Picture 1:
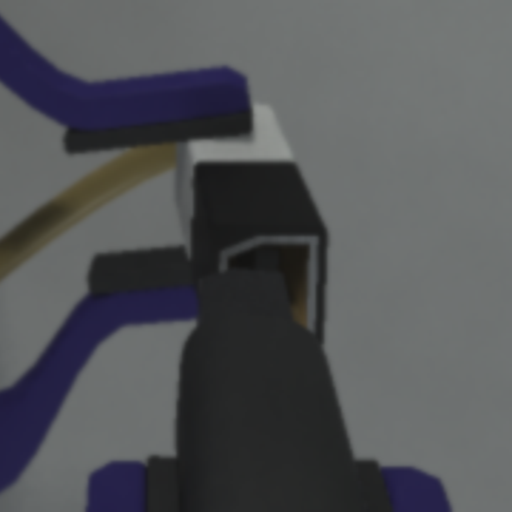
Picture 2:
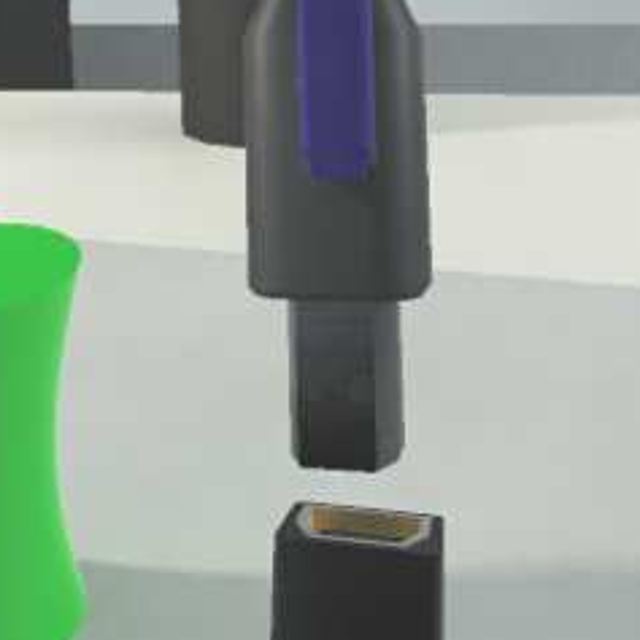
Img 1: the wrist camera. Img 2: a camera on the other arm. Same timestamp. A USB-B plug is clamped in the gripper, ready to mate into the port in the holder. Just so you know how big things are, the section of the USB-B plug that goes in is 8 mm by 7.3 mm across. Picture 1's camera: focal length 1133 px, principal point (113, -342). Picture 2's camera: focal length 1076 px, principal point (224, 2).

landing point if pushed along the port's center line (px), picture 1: (228, 277)
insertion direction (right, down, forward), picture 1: [-0.06, -0.03, 1.00]
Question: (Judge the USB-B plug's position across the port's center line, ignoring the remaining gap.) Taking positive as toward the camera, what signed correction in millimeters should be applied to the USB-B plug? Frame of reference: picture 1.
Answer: -2.2 mm
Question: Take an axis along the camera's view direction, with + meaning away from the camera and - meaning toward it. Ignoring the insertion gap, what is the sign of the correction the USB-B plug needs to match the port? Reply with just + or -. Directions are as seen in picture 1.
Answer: +
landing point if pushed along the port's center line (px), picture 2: (343, 537)
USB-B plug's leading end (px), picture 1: (238, 312)
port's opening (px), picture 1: (267, 287)
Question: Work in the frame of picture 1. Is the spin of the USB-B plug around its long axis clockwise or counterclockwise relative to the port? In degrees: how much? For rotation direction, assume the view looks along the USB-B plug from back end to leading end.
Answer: 3° clockwise
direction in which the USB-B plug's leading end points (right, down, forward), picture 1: [0.03, 0.02, 1.00]
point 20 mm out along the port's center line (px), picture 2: (367, 256)
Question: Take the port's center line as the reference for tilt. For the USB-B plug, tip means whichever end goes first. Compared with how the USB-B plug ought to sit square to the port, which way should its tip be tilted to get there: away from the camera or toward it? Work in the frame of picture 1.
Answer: Toward it
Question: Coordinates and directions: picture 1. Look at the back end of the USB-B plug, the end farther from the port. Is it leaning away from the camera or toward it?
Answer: Toward it
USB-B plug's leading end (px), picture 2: (345, 457)
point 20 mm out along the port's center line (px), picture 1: (317, 438)
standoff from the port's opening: 5.5 mm
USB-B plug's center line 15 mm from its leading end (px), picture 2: (340, 250)
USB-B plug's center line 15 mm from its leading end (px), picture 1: (254, 421)
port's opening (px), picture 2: (362, 525)
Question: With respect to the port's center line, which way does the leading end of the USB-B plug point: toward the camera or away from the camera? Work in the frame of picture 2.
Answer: away
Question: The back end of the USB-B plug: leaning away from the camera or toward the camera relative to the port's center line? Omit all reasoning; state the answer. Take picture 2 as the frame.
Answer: toward
